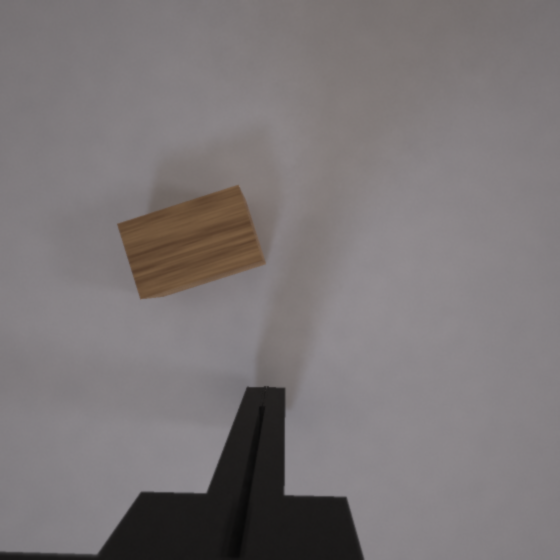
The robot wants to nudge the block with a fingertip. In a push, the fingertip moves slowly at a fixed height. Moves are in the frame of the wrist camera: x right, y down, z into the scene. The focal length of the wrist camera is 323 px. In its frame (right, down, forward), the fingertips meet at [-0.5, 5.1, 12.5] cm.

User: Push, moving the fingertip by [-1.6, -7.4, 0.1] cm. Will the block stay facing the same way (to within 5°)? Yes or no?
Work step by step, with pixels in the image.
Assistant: The push goes from [266, 412] to [225, 223].
In the image, it goes mostly up.
The center of mass is at [197, 245].
The push's line passes right of the center of mass.
Pushing up, right of the center of mass, turns it counterclockwise.
Answer: No
